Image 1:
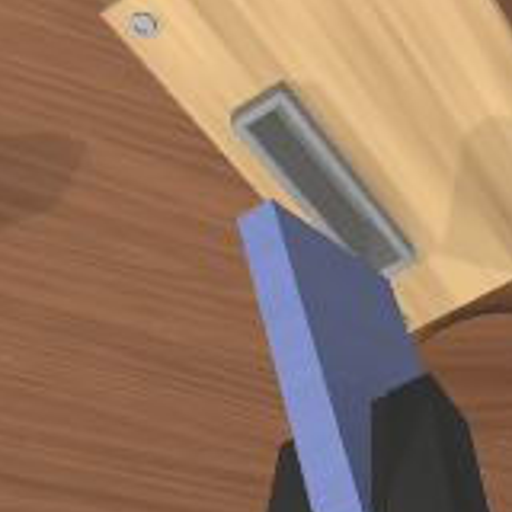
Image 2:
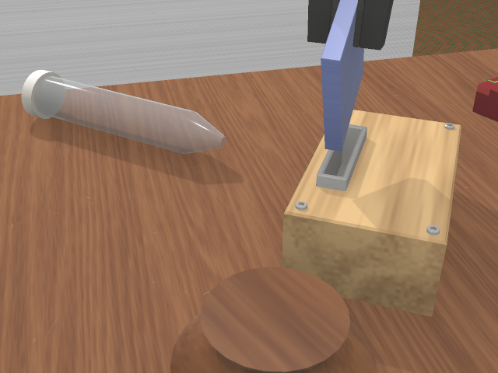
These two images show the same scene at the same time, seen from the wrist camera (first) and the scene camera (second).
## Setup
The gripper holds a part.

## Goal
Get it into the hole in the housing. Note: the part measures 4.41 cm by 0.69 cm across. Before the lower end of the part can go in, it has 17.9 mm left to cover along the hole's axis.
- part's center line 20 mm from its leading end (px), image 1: (352, 348)
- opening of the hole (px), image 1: (329, 199)
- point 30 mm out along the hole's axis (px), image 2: (349, 85)
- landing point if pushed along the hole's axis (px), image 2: (341, 146)
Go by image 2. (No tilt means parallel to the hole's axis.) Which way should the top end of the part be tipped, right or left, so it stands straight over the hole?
It should be tipped right.
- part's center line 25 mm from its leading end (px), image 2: (344, 68)
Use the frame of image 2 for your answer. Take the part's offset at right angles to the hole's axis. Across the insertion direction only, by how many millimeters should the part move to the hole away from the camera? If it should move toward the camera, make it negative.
-1.8 mm
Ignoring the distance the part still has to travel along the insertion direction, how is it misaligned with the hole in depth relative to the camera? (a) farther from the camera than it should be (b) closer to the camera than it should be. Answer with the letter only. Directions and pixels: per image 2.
a
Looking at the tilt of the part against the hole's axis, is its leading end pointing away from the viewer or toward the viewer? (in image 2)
away
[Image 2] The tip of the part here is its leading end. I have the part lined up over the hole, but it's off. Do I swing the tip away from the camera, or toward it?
Toward the camera.
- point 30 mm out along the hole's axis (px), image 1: (335, 296)
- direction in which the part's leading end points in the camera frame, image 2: [0.13, 0.56, 0.82]
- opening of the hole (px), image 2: (343, 149)
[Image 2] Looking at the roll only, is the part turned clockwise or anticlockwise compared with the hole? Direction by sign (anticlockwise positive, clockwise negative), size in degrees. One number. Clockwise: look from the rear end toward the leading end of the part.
0
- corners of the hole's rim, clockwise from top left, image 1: (245, 128), (279, 107), (402, 261), (372, 277)
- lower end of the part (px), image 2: (344, 109)
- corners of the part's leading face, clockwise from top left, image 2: (347, 71), (363, 73), (341, 151), (325, 149)
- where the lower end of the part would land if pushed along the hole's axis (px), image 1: (319, 196)
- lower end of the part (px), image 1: (321, 251)
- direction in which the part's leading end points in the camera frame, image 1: [-0.30, -0.79, 0.54]
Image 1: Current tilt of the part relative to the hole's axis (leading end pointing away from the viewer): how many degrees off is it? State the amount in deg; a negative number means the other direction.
-22
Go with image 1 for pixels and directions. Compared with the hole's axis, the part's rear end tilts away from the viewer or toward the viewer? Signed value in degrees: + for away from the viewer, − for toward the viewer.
22
